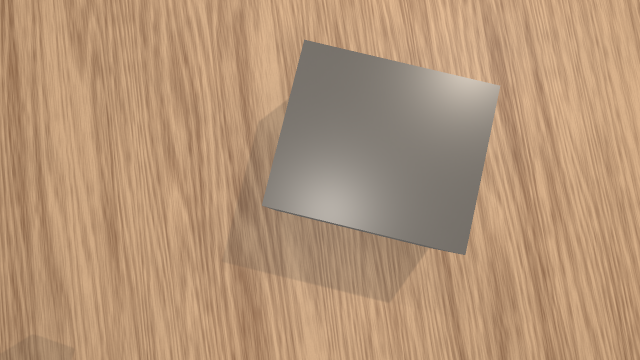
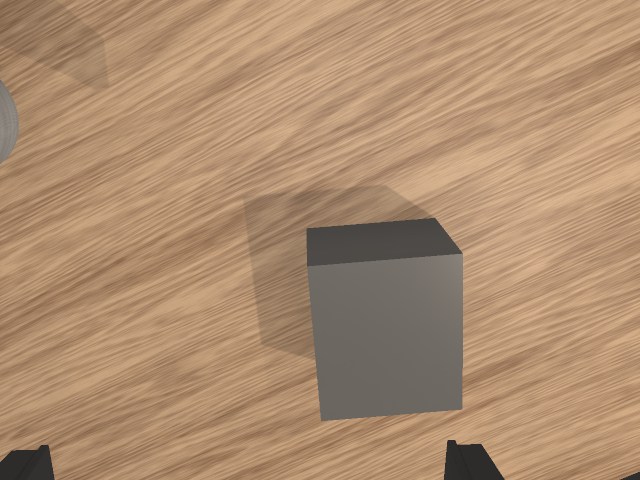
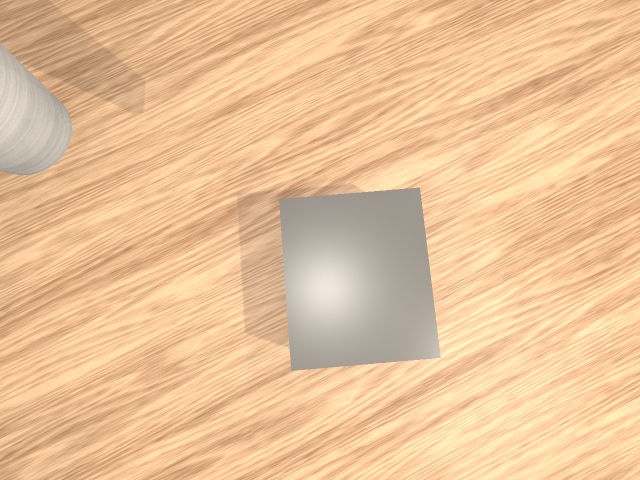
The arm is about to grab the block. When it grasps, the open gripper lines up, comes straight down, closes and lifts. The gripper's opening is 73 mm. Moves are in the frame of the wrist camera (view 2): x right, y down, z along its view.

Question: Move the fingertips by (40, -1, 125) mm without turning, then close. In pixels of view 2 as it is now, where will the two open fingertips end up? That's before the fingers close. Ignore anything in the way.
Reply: (297, 348) and (476, 346)

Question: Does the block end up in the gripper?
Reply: No.
